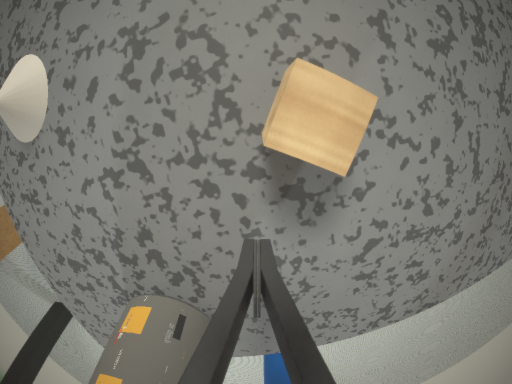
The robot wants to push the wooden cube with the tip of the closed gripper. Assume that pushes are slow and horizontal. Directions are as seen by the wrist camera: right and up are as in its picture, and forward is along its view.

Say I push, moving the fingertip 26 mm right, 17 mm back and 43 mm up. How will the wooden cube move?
It slides, and turns counterclockwise by about 25° (seen from above).

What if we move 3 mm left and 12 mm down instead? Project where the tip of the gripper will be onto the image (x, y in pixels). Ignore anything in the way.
(251, 276)

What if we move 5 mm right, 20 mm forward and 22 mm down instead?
(264, 280)
